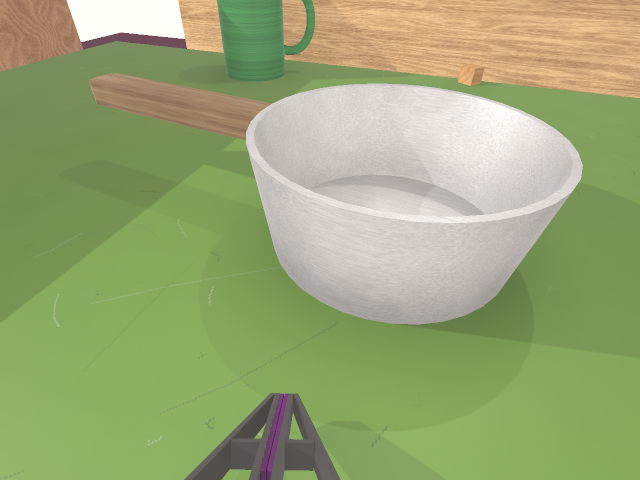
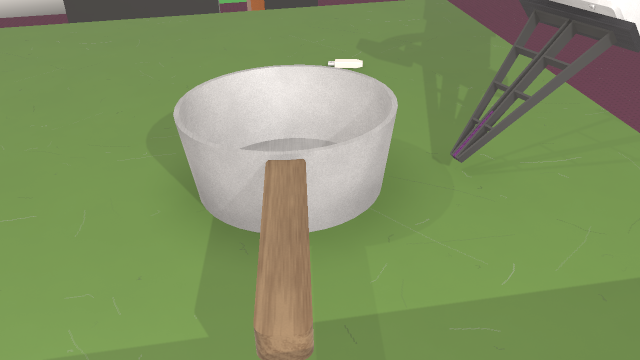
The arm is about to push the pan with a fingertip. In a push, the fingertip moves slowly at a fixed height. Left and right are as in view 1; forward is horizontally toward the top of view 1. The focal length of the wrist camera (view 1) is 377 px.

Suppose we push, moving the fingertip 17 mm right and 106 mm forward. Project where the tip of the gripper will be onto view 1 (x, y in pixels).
[329, 214]

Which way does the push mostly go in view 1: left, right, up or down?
up

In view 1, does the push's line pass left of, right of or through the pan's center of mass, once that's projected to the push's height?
Left of it

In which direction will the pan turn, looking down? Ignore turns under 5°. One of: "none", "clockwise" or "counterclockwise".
clockwise

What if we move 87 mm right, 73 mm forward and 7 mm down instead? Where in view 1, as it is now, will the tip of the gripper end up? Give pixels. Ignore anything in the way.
[475, 267]

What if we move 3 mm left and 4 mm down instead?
[274, 409]

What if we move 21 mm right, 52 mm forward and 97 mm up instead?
[362, 29]
